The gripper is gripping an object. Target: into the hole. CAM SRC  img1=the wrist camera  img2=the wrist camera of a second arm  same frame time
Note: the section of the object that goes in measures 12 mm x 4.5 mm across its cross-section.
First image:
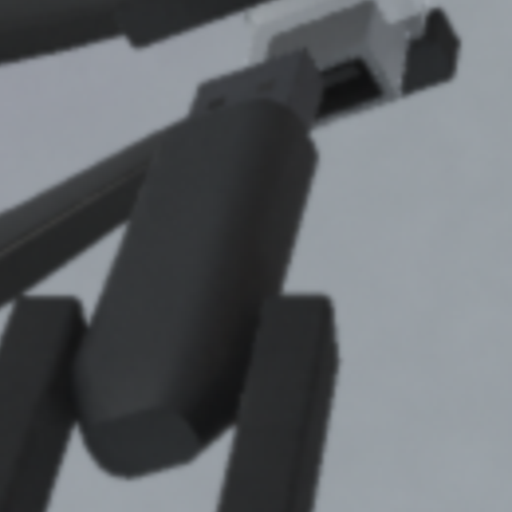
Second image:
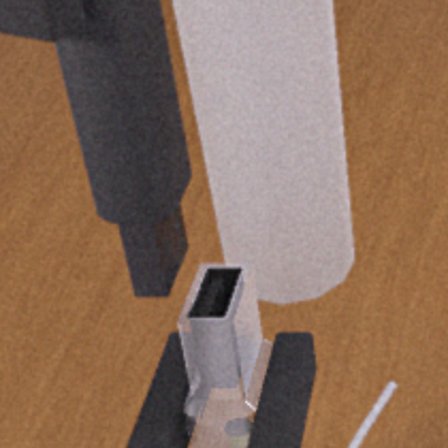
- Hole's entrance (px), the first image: [317, 95]
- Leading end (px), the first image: [262, 82]
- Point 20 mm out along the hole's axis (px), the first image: [292, 208]
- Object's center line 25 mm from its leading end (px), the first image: [212, 233]
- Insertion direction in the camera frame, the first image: [0.01, -0.59, 0.81]
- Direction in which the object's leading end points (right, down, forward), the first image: [0.05, -0.60, 0.80]
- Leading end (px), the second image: [162, 272]
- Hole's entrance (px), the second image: [216, 292]
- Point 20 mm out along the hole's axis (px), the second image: [194, 163]
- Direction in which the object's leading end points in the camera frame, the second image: [0.00, 0.80, 0.60]
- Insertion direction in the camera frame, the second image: [0.00, 0.83, 0.56]
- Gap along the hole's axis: 4.8 mm
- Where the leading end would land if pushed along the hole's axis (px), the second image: [168, 302]
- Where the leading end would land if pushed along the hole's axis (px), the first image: [269, 56]
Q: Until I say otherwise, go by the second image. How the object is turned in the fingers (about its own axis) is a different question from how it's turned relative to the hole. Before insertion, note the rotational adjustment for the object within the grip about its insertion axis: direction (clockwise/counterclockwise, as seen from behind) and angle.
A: Clockwise, 21°
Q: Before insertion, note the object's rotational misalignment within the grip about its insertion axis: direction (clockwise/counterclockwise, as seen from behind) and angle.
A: Counterclockwise, 21°
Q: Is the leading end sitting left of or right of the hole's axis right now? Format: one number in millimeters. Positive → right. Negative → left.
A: -6.4
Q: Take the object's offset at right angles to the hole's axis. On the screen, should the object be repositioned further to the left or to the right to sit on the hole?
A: It should be repositioned further to the right.
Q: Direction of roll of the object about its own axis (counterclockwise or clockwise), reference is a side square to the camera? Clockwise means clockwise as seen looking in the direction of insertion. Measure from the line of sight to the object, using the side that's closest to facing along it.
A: Clockwise
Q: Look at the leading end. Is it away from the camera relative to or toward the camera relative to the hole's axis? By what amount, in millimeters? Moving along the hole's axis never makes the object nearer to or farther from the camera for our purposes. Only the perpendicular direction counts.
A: 0.4 mm toward
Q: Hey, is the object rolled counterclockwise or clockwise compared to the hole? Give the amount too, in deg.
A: 1° clockwise
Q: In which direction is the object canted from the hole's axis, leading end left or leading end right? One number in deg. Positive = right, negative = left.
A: 1
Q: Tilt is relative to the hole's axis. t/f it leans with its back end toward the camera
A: true
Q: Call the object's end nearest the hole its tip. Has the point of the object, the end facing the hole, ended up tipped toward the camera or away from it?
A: Away from it
